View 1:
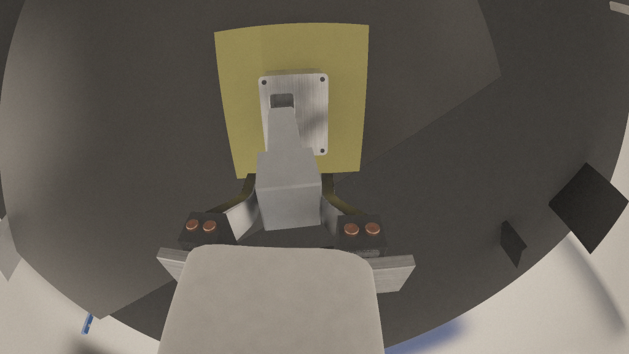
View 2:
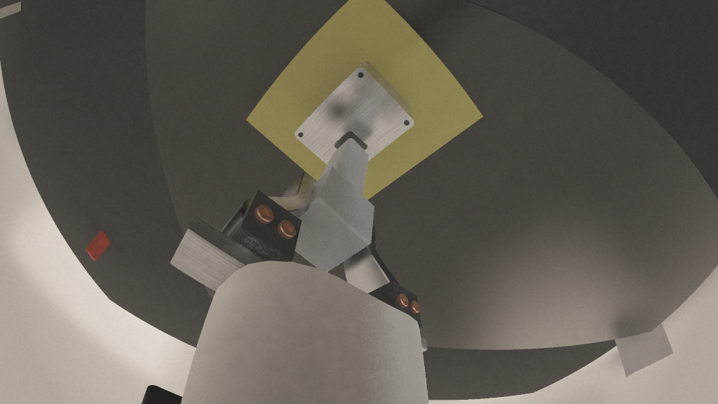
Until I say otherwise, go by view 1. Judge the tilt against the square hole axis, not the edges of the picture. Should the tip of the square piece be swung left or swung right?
It should be swung right.
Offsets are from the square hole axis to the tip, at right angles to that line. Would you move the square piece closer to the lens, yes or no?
Yes
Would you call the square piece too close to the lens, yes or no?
No
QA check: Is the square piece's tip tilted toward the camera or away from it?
The tip is tilted 5° toward the camera.
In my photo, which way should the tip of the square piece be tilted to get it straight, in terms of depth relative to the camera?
Away from the camera
